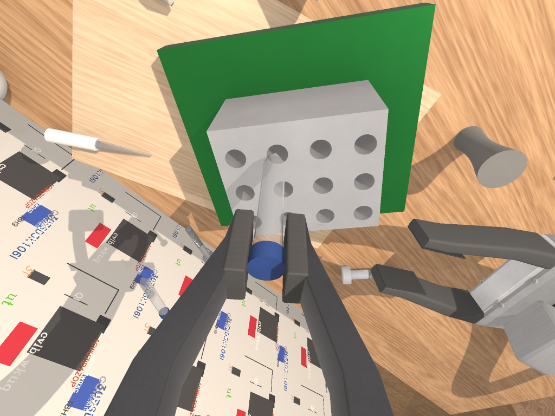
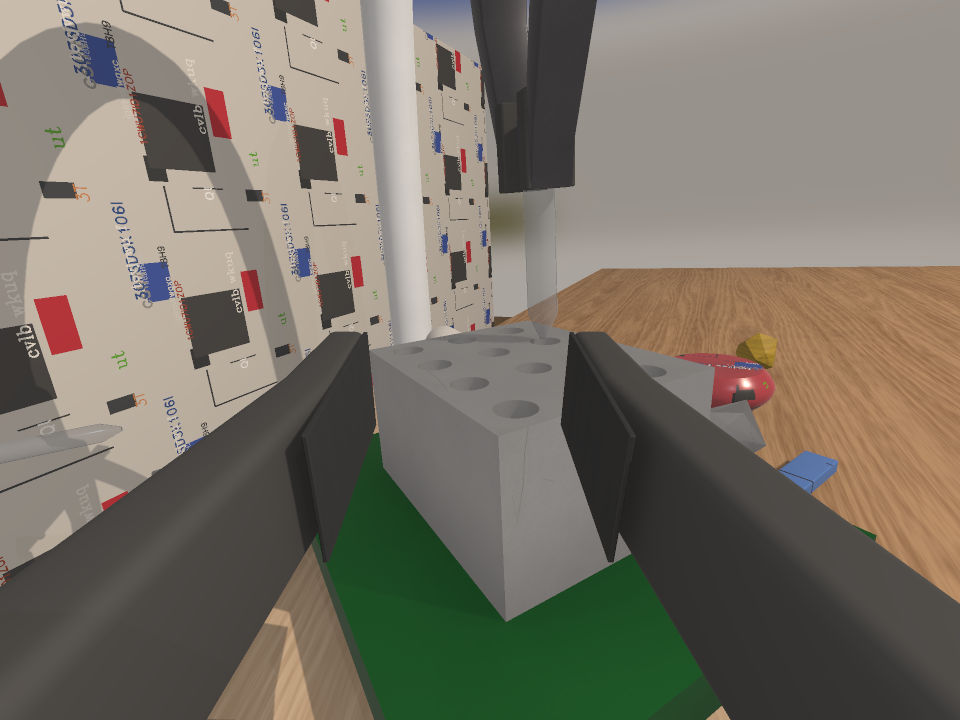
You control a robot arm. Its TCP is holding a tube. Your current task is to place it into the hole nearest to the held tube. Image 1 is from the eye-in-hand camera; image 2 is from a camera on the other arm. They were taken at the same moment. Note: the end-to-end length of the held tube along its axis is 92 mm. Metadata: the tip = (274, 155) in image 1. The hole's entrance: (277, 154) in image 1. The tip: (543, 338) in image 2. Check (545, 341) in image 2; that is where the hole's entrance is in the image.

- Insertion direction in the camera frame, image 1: [0.04, -0.62, 0.78]
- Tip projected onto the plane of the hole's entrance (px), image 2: (543, 340)
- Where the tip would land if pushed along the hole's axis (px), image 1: (275, 154)
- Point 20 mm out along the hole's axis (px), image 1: (275, 170)
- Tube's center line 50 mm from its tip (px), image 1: (271, 204)
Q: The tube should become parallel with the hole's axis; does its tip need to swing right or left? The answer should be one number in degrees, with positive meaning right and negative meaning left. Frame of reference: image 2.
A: -1
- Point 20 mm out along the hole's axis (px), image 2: (544, 298)
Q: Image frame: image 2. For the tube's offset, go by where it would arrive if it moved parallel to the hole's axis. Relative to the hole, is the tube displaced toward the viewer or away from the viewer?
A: Away from the viewer
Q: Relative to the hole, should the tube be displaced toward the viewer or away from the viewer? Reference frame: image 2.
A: Toward the viewer
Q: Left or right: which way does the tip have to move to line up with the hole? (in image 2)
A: Right
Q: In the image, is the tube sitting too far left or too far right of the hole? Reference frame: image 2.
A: Left
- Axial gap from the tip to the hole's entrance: 0.0011 m
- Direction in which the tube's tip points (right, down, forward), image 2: [0.08, 0.95, 0.32]
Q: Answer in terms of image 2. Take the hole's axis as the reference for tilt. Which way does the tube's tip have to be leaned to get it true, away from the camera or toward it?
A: Toward
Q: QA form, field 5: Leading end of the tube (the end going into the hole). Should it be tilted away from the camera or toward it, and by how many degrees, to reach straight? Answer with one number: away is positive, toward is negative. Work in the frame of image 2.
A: -2°
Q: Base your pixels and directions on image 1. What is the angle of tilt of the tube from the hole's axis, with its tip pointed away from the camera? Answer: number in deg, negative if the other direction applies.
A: -2
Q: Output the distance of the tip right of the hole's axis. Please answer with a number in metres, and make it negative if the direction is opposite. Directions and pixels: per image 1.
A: -0.0016
